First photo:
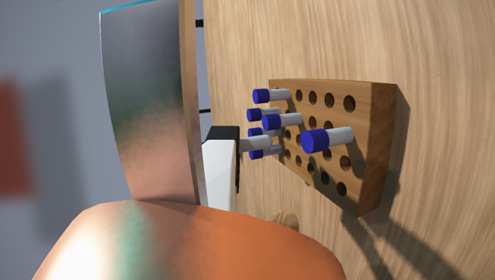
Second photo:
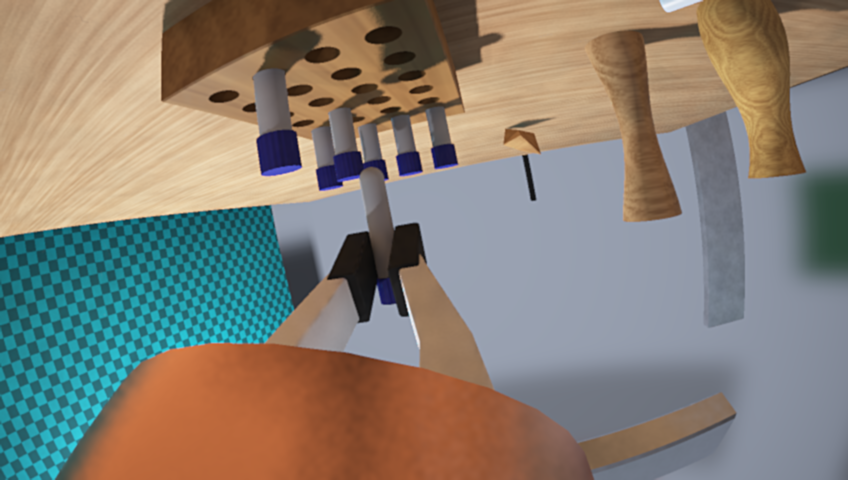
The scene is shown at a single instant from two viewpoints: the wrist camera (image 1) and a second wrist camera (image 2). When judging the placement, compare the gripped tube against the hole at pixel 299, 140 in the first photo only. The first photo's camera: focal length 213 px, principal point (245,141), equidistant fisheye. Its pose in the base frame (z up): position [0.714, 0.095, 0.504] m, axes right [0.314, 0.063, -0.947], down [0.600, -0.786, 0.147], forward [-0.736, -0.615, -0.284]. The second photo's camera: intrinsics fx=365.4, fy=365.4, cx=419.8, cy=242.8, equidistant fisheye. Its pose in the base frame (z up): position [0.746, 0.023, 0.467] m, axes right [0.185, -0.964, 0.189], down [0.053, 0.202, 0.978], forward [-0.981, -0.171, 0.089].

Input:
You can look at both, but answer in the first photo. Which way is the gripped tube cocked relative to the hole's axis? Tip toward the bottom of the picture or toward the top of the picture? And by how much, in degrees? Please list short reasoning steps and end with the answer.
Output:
Tip at (272,140)
20 mm back along its center line: (242,145)
If it were straight, that would be at (242,145)
The difference has a component of 0.0 px toward the bottom of the picture
At about 1.63 px/mm, that's 0.0 / 1.63 = 0.0 mm
Its tail end leans asin(0.0 / 20) = 0° that way
Answer: 0 deg
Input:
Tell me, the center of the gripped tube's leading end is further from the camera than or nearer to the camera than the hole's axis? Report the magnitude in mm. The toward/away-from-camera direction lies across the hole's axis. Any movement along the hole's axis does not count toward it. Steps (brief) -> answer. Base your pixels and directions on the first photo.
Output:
The first photo: tip at (272,140), hole at (299,140)
The second photo: tip at (369,167), hole at (379,100)
Let g be the gap along the axis, d the offset away from the first photo's camera, and s the offset downward in the first photo
s ≈ -3.0 mm
In the first photo it looks 17.1 mm out along the axis: 0.86 g + 0.51 d + 0.01 s = 17.1
In the second photo it looks -7.7 mm across the axis (right is positive): 0.55 d + 0.83 s = -7.7
Solving: g = 25.5 mm, d = -9.5 mm
Answer: Nearer, 9.5 mm
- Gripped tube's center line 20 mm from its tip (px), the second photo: (380,223)
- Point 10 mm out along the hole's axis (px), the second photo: (383,125)
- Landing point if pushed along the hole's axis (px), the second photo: (357,99)
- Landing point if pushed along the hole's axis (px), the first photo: (305,135)
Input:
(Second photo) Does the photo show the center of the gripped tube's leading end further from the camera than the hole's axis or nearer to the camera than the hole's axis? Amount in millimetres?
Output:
Nearer, 5.9 mm
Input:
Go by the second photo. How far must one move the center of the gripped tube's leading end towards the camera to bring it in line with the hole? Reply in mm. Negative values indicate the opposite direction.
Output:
-5.9
